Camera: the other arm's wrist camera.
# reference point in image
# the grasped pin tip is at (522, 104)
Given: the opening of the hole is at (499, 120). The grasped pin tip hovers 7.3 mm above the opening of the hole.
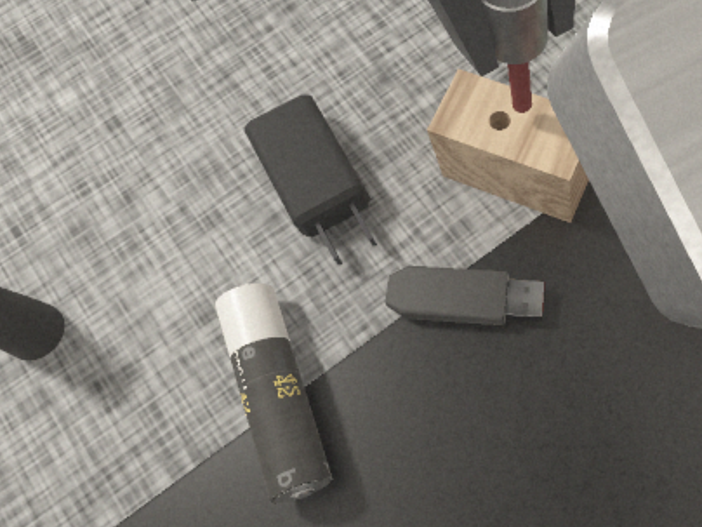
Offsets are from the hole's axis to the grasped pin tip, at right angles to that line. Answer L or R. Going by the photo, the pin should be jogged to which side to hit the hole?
L
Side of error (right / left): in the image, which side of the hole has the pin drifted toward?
Right
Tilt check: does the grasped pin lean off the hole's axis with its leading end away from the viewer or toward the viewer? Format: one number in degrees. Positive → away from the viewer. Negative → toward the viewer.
1
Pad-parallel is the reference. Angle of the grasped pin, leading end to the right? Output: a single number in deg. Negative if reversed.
0
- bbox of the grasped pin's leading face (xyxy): [512, 95, 532, 112]
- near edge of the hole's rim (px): (501, 130)
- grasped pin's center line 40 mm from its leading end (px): (514, 24)
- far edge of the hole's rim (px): (498, 111)
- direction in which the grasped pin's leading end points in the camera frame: [0.03, 0.33, 0.94]
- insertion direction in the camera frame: [0.04, 0.35, 0.94]
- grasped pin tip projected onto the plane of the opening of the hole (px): (523, 116)
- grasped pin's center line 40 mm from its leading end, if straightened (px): (512, 22)
